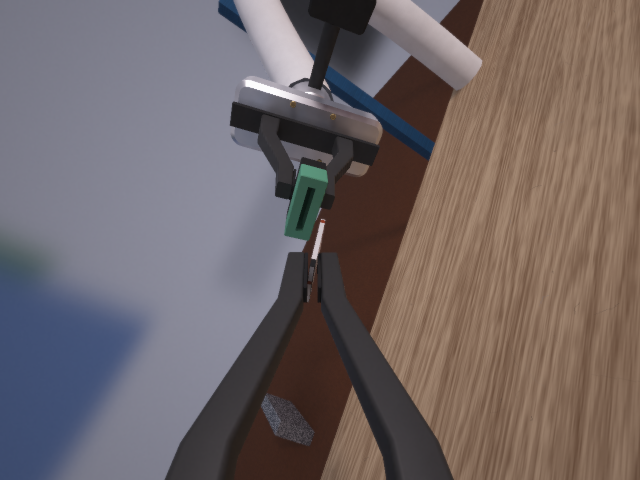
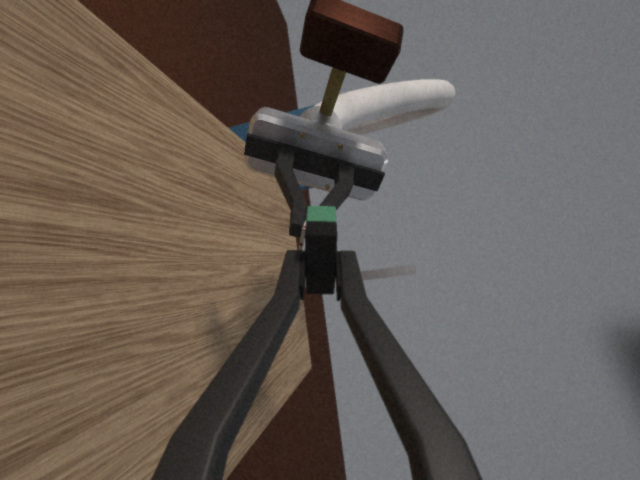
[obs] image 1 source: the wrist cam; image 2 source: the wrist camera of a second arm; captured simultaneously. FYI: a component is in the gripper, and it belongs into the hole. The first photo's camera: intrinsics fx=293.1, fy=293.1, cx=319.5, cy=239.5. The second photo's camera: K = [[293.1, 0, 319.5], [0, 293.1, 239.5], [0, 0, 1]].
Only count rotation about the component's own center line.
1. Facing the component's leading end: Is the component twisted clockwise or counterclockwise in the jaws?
counterclockwise
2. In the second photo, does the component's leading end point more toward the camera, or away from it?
toward
